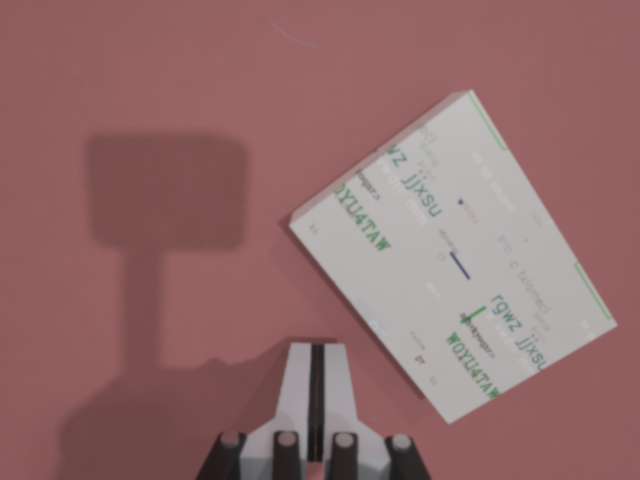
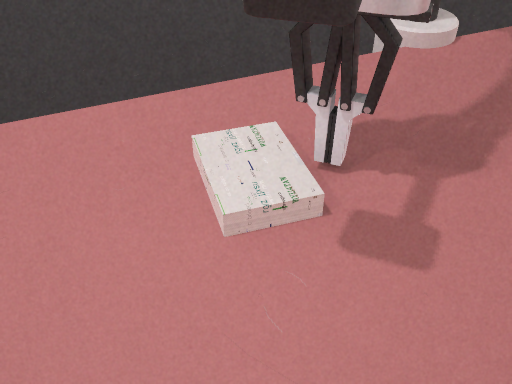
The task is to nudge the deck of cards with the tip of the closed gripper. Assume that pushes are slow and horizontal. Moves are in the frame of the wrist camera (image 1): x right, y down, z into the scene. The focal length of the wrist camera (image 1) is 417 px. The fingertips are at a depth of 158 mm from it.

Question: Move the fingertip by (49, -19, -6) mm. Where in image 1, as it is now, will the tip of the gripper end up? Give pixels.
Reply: (452, 313)

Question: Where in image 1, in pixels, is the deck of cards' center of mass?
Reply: (450, 267)

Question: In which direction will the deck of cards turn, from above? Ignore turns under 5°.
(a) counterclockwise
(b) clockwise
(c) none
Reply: a
